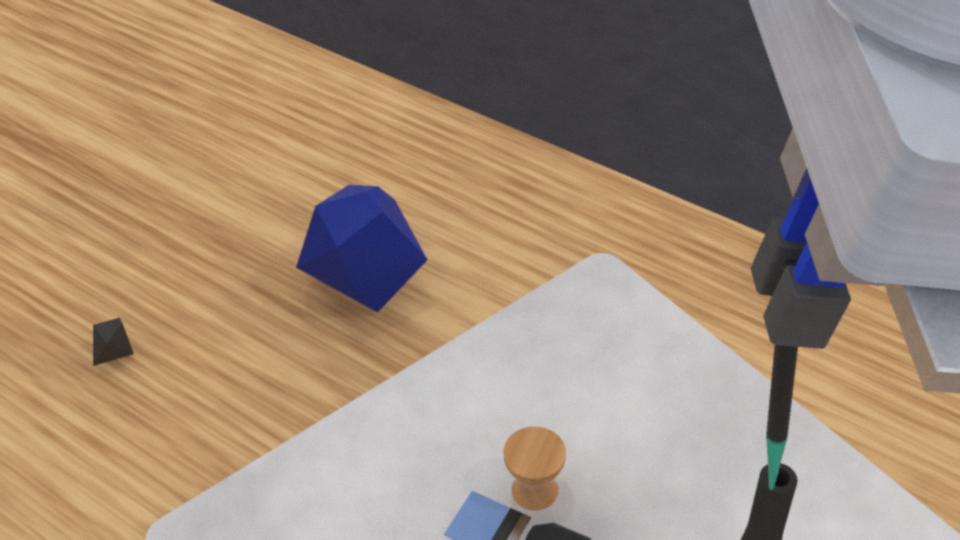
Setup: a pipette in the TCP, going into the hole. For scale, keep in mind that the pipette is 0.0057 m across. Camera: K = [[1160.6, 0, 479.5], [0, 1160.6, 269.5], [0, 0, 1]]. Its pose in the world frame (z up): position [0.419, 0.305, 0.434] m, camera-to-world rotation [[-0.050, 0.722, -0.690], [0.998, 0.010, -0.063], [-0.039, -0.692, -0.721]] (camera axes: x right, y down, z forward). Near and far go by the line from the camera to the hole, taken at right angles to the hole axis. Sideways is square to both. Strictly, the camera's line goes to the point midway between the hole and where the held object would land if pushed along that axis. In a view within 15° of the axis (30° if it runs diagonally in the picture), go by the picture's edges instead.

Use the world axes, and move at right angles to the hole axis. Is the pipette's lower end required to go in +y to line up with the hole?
yes
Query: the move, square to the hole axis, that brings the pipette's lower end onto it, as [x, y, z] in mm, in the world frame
[-5.3, 3.1, 0.0]
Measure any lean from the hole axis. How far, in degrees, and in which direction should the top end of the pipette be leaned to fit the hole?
4.6° to the right
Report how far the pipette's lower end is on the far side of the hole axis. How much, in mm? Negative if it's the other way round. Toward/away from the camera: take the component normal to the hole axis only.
-6.0
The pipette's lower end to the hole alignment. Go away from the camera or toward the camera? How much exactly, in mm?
away, 6.0 mm
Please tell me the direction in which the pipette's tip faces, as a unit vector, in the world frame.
[0.01, 0.08, -1.00]
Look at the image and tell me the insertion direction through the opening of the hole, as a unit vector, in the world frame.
[0.00, 0.00, -1.00]
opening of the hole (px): (778, 477)
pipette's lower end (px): (771, 488)
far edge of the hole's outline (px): (781, 468)
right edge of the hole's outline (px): (789, 480)
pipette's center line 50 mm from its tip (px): (783, 375)
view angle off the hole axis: 35.4 degrees
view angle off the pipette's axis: 34.4 degrees
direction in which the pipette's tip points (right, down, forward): [0.12, 0.70, 0.70]
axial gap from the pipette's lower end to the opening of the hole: 2.5 mm
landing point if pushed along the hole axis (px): (770, 492)
